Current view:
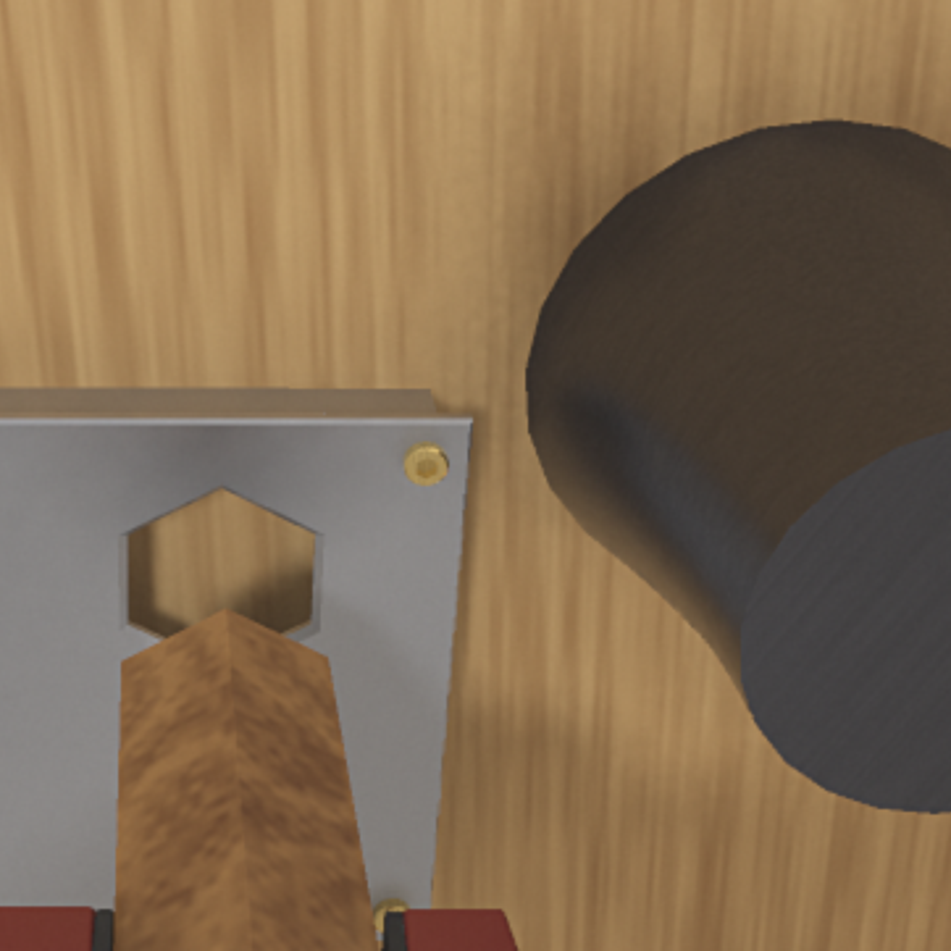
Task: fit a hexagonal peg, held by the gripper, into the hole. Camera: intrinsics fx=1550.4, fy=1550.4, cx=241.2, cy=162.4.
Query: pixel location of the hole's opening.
(220, 584)
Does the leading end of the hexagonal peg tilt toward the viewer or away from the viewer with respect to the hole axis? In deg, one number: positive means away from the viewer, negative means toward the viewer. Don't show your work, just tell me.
+2
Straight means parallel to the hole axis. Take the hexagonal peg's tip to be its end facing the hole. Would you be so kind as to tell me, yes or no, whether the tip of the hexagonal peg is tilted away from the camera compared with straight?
Yes
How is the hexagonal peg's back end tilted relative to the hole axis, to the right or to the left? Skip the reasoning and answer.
Right
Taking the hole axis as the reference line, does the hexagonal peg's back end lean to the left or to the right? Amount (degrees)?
Right, 2 degrees
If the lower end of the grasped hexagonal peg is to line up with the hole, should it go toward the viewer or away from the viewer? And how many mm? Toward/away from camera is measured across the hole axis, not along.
Away, 1.0 mm
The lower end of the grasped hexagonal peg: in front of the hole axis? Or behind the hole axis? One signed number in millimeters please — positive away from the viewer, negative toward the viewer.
-1.0
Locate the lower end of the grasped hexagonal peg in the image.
(224, 703)
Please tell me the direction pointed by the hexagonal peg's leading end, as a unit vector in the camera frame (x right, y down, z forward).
[-0.06, -0.33, 0.94]
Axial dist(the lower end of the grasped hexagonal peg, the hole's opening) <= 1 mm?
No
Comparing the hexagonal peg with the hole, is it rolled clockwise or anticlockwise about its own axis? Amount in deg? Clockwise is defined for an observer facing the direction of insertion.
0 degrees
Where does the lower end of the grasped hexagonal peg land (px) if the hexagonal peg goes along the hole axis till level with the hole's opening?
(220, 578)
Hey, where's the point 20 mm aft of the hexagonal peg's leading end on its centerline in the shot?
(233, 837)
